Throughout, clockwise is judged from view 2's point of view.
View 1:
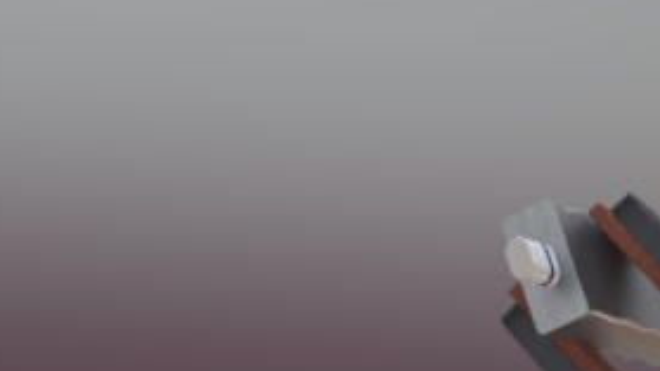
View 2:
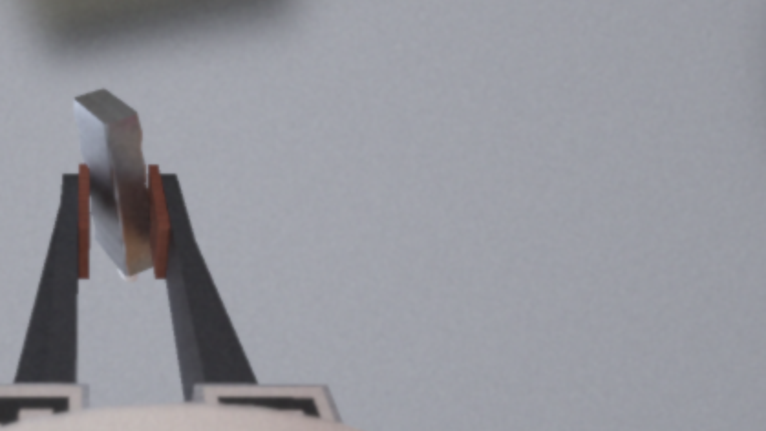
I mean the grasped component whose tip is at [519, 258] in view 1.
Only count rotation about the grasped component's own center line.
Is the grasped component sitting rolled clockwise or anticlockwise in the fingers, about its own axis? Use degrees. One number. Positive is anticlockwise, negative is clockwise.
24
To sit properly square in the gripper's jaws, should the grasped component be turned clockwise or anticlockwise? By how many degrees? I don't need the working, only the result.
clockwise, 24°
